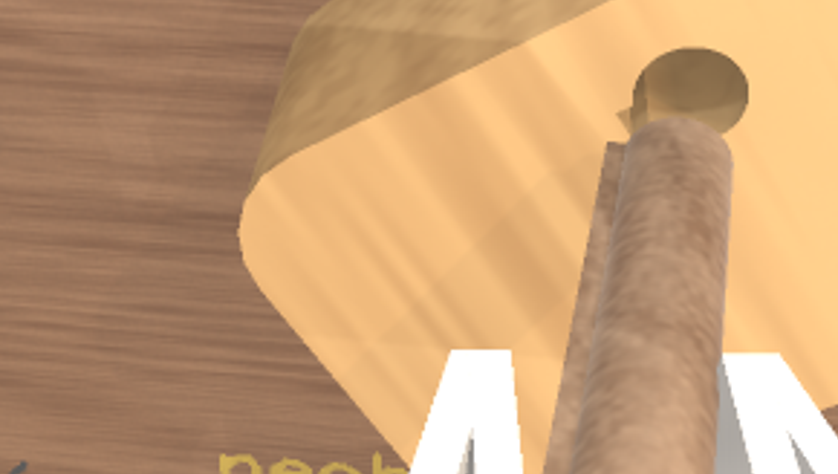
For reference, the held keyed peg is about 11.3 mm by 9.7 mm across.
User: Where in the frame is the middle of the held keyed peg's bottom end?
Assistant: [677, 161]

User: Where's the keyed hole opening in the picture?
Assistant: [690, 96]

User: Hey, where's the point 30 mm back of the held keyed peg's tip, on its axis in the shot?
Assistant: [650, 392]

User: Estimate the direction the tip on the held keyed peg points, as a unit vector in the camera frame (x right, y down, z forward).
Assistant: [0.23, -0.52, 0.82]

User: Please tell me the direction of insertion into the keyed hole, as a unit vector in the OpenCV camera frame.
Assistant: [0.10, -0.54, 0.84]

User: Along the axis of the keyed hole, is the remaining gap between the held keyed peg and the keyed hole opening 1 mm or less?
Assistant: no

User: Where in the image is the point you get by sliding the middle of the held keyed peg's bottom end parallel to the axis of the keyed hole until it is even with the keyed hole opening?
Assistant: [673, 124]

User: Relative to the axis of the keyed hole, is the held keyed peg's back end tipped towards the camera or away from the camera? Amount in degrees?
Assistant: towards, 2.0°

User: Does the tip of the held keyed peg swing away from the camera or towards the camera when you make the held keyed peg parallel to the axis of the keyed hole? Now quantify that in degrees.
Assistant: towards, 2.0°

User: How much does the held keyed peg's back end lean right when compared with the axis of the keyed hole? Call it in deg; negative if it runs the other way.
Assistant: -7.5

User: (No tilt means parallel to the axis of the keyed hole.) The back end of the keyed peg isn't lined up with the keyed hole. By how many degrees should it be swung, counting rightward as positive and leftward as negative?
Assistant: +7.5°

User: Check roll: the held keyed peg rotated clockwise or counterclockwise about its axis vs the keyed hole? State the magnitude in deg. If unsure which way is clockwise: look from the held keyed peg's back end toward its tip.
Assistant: clockwise, 34.1°

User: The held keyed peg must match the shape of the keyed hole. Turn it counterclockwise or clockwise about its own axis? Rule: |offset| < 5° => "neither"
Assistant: counterclockwise

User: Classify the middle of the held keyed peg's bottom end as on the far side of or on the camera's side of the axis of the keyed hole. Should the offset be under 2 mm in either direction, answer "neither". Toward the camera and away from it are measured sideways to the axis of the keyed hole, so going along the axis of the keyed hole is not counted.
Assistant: far side

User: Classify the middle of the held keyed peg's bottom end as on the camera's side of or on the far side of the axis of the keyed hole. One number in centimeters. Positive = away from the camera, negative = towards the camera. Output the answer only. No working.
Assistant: 0.28

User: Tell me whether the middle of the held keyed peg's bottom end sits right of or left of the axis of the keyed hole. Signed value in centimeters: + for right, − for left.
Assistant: -0.19
